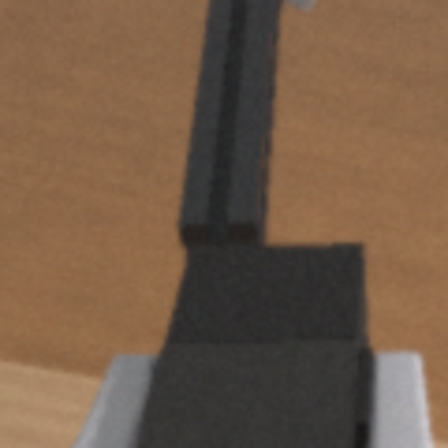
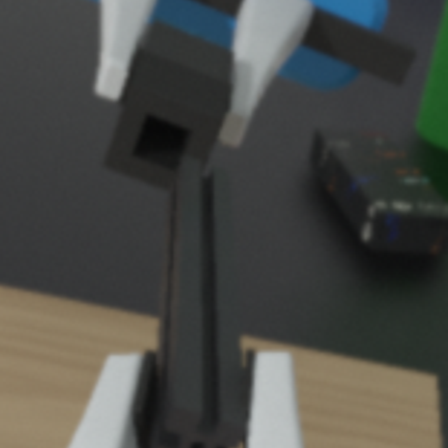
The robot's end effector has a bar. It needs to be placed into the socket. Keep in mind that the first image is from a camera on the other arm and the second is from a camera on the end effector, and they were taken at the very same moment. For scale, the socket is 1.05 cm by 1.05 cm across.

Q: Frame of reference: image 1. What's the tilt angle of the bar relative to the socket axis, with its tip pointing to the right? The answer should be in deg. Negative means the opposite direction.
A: 4
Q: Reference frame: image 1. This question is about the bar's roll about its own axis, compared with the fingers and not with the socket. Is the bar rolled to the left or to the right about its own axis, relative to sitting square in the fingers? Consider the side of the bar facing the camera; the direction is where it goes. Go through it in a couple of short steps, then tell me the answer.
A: Across its tip, its midline runs from [182, 256] to [259, 253]
Square in the fingers, that would run from [184, 243] to [257, 266]
So it's rolled about 25° to the left
Answer: Left
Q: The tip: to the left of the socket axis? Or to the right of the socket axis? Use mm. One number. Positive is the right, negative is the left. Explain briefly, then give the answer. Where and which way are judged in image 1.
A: Tip at [221, 254], socket at [283, 316]
Gap along the axis ≈ 14.4 mm
Pushed straight in, it lands at [207, 313]
Its miss has a component of 75.0 px to the left
Scale that way ≈ 8.24 px/mm
Offset = 75.0 / 8.24 = 9.1 mm
Answer: -9.1
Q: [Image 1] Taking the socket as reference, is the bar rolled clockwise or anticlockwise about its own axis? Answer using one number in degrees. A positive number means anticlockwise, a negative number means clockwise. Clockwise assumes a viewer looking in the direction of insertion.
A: -1
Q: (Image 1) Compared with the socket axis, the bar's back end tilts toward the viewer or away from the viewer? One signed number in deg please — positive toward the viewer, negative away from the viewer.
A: 6
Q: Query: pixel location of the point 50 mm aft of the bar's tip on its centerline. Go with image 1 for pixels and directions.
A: [240, 61]
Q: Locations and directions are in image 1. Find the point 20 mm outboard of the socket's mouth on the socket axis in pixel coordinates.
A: [295, 236]
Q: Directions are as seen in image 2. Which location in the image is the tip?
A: [198, 184]
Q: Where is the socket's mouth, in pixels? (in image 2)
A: [162, 143]
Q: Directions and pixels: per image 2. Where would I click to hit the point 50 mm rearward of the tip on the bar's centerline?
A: [198, 284]
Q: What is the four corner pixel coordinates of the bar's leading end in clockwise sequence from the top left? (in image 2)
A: [183, 154], [229, 171], [212, 214], [166, 198]
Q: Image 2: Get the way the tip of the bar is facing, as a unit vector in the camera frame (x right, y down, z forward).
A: [-0.09, -0.48, 0.87]
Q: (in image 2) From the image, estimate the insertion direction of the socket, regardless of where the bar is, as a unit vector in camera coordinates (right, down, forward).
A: [-0.01, -0.56, 0.83]
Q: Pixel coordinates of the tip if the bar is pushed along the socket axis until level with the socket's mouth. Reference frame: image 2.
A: [203, 156]
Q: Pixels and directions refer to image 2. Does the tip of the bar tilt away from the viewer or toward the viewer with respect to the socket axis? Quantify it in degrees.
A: Away, 6°
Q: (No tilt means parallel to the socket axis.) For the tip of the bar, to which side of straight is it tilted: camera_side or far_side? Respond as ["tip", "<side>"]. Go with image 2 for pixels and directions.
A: ["tip", "far_side"]
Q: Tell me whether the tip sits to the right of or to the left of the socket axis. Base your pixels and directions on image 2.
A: Right
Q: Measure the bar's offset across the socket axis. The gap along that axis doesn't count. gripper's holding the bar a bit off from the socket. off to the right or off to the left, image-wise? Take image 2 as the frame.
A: to the right
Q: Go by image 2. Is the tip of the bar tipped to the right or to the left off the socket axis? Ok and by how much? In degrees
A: Left, 3°
